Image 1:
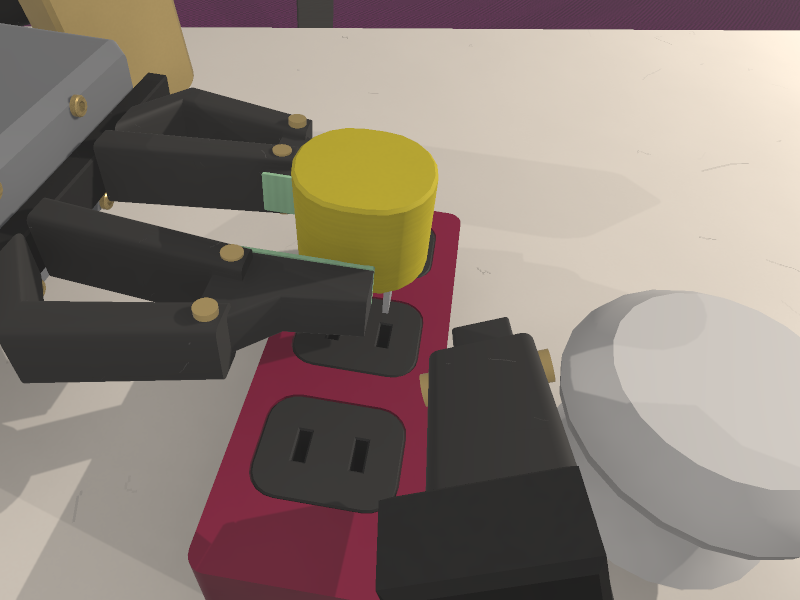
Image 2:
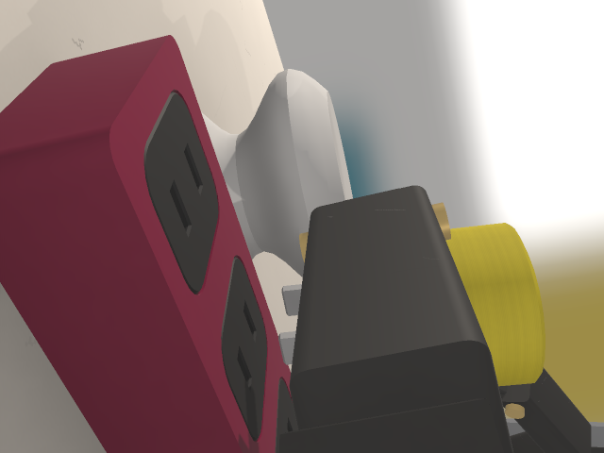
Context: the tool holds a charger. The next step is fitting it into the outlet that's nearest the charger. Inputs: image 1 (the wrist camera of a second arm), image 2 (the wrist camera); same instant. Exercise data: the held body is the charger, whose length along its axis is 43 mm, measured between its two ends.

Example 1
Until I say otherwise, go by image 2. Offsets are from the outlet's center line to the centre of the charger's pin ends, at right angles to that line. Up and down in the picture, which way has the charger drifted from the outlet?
Up
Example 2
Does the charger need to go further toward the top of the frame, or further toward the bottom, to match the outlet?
Further toward the bottom
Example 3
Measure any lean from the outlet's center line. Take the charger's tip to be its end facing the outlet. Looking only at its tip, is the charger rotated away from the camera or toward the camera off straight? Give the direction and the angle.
Toward the camera, 3°
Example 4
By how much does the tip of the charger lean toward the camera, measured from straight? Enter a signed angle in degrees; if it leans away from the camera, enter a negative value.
3°
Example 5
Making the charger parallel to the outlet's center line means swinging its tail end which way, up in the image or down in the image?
Up
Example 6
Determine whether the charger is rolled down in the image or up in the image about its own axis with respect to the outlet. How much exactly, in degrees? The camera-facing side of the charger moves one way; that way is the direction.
1° down
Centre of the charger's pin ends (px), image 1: [361, 300]
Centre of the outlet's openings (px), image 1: [359, 331]
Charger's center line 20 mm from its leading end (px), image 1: [363, 245]
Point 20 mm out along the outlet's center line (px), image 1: [362, 275]
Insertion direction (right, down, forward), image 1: [-0.09, 0.68, 0.73]
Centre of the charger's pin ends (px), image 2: [282, 324]
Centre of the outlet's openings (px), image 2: [247, 344]
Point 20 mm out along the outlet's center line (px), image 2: [352, 326]
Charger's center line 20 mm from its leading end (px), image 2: [392, 313]
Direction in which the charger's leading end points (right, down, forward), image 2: [-0.99, 0.11, 0.09]
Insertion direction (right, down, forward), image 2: [-0.97, 0.19, 0.13]
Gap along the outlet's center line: 8 mm
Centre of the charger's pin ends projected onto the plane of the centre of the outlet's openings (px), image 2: [242, 331]
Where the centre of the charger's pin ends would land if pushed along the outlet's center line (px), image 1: [360, 320]
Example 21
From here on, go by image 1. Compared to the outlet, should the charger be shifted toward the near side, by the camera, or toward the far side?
Toward the near side, 4 mm.
